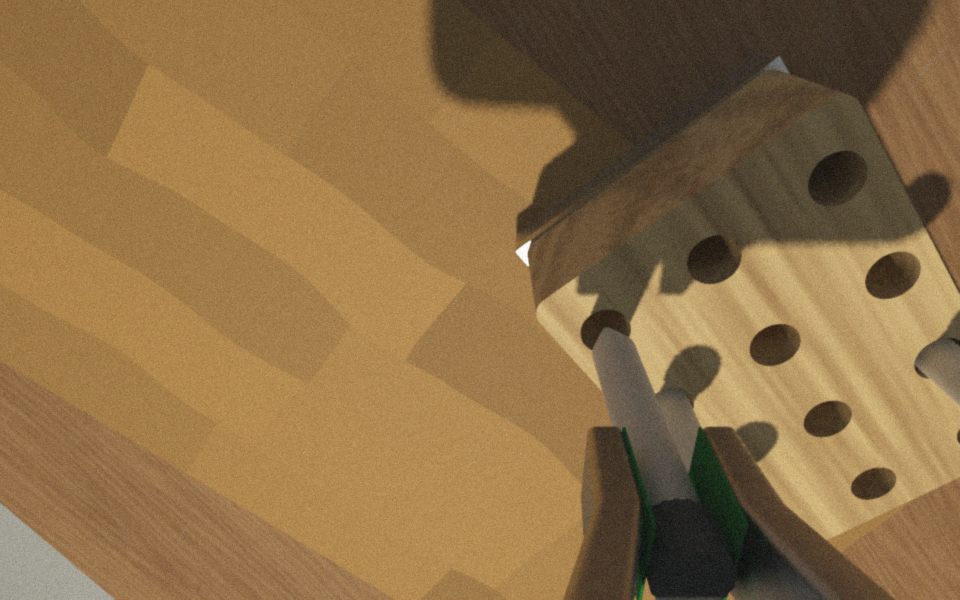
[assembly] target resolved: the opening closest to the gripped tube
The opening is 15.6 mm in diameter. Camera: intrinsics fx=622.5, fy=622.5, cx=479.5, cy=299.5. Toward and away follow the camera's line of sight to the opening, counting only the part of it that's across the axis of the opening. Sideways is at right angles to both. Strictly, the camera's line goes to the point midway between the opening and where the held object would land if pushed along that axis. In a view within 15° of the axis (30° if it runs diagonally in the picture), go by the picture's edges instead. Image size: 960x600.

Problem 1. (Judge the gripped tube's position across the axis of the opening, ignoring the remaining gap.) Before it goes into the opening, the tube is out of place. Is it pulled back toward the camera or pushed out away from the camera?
Pulled back
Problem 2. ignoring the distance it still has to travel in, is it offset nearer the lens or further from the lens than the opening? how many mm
nearer the lens, 1 mm
